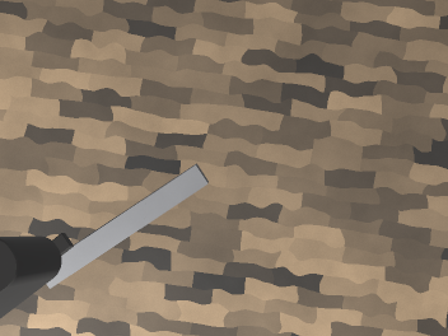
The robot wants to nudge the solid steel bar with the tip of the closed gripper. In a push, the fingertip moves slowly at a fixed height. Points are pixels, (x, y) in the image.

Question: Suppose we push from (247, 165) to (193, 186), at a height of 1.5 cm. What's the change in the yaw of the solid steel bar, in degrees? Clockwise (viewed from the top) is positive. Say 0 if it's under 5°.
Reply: 0
